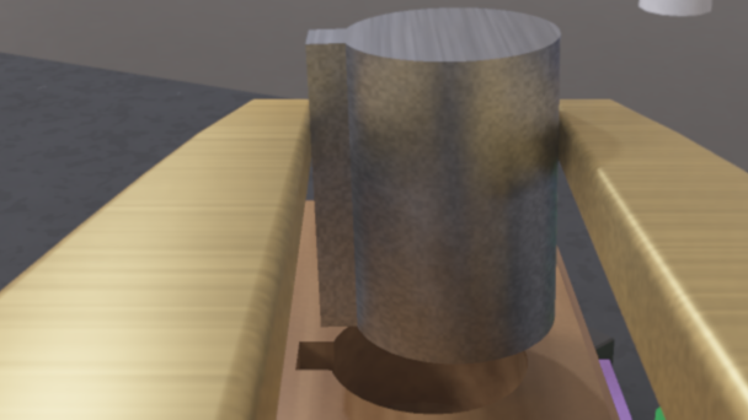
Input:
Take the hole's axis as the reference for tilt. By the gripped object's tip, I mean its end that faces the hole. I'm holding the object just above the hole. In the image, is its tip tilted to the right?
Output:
Yes
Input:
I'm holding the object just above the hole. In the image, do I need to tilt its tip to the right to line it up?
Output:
No
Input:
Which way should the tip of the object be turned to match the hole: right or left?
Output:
Left
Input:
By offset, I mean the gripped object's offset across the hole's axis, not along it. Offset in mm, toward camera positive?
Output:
0.9 mm
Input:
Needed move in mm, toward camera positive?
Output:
-0.9 mm
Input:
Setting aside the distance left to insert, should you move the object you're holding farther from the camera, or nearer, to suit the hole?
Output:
Farther
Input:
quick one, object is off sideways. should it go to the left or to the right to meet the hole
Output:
to the left
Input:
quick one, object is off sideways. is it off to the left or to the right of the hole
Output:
to the right
